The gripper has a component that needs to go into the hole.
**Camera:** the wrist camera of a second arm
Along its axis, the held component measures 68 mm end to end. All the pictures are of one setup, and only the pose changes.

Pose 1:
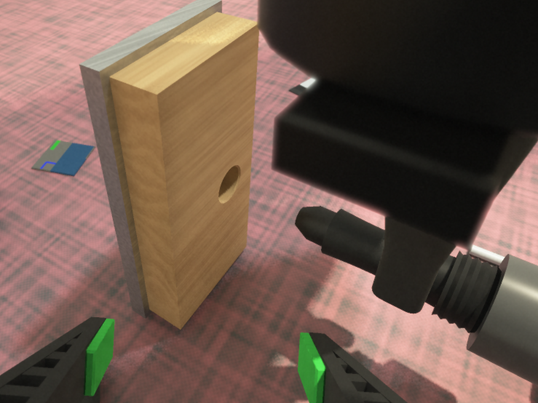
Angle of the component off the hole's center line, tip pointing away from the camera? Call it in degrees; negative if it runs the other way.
3
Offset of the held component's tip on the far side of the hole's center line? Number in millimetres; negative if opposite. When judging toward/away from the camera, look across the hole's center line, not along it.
1.5

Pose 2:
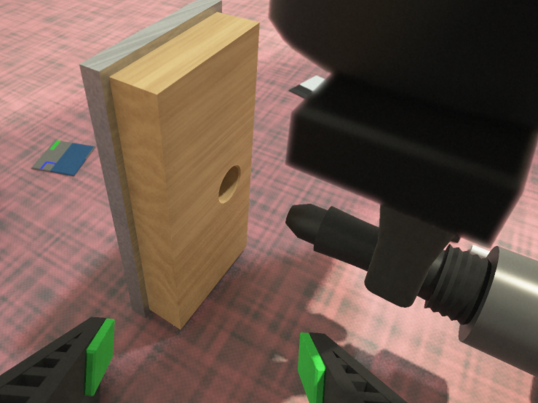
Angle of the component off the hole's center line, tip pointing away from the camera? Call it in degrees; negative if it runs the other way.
-2
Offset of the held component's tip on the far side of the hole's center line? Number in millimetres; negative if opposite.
-1.1

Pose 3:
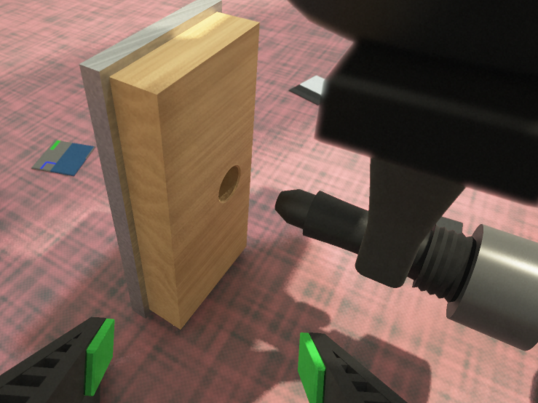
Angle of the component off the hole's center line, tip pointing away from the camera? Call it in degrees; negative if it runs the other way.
-3
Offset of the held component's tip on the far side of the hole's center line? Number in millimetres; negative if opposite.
-2.0
